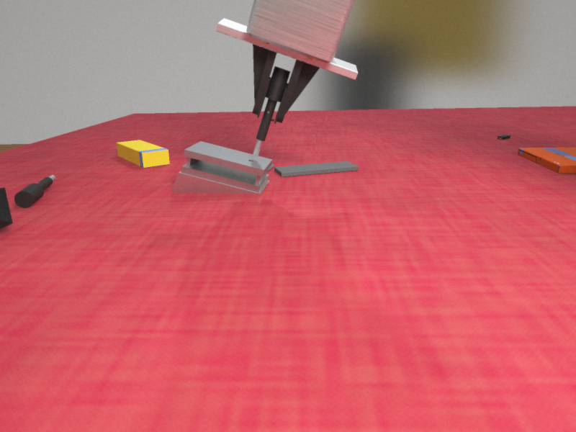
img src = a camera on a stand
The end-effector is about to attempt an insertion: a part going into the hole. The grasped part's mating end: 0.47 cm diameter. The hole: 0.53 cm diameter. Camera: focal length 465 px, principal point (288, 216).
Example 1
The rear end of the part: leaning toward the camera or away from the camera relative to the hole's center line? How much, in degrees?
Away, 1°
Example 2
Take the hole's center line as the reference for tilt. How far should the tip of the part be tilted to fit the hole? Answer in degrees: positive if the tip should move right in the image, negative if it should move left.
+6°
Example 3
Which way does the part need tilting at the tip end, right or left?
Right
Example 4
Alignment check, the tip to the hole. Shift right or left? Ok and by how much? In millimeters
Left, 2.6 mm
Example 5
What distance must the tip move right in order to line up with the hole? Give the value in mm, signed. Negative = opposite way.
-2.6
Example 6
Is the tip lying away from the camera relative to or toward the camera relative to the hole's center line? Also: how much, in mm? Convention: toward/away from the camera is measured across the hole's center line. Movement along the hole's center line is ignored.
Unclear from this view: probably between 2.0 mm away and 16.0 mm away. I'd look again from closer, or from another side.
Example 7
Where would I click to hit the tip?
(255, 155)
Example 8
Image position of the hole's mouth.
(251, 160)
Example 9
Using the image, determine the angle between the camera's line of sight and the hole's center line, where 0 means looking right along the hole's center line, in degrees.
76°
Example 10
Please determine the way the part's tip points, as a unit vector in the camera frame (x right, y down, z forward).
[-0.32, 0.90, 0.31]
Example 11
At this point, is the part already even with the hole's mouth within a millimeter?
No
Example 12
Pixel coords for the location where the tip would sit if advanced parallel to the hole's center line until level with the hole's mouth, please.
(254, 159)
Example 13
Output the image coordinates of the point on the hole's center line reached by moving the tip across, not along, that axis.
(251, 156)
